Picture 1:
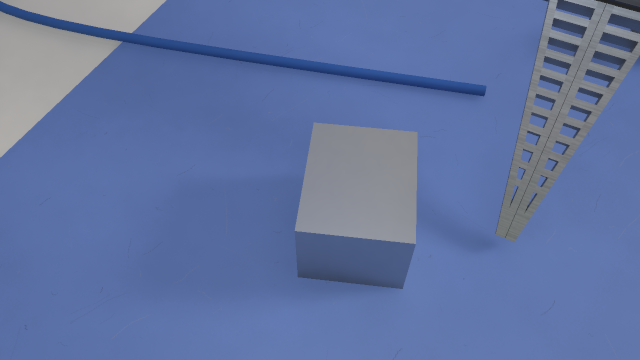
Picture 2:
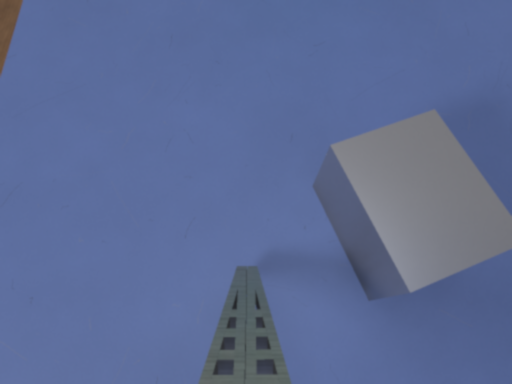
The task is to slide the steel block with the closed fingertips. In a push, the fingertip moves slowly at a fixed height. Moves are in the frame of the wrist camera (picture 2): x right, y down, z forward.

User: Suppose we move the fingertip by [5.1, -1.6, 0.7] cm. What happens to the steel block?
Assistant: It slides along with almost no turn.
